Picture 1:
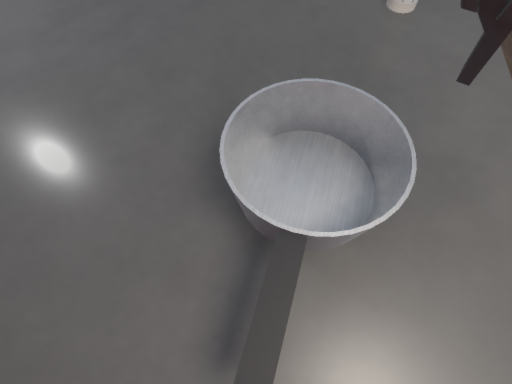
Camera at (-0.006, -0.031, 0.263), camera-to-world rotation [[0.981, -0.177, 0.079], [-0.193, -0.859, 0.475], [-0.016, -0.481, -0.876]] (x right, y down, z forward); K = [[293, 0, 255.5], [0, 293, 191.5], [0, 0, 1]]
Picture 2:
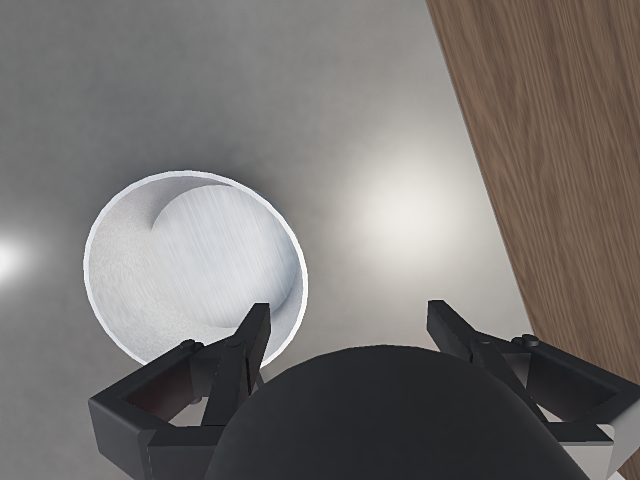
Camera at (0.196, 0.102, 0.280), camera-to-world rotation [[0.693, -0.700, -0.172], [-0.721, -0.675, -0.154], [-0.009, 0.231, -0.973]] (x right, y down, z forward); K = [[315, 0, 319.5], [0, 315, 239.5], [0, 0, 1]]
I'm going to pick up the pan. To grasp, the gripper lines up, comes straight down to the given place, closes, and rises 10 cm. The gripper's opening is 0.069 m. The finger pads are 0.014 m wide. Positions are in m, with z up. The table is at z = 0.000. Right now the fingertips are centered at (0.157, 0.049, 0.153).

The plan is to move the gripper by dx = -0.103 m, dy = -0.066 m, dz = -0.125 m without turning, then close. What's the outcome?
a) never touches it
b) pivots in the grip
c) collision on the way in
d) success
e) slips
c

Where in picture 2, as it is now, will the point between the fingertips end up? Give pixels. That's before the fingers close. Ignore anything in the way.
(308, 372)

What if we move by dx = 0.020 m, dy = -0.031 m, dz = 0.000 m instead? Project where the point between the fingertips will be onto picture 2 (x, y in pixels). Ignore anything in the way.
(429, 330)

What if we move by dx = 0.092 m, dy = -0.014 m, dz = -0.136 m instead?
(427, 175)

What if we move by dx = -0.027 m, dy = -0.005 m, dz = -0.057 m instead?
(317, 307)

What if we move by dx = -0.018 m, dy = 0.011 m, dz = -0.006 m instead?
(302, 319)
